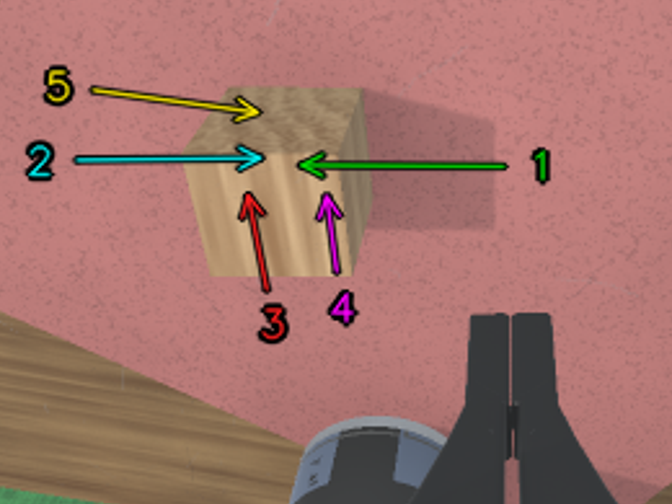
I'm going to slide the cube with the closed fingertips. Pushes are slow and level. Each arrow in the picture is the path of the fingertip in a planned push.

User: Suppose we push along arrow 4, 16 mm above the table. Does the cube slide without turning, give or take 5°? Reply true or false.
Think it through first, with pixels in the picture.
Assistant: The push goes from (336, 271) to (326, 196).
In the picture, it goes mostly up.
The center of mass is at (288, 178). Projected to the push's height, it's at (291, 172).
The push's line passes right of the center of mass.
Pushing up, right of the center of mass, turns it counterclockwise.
Answer: false
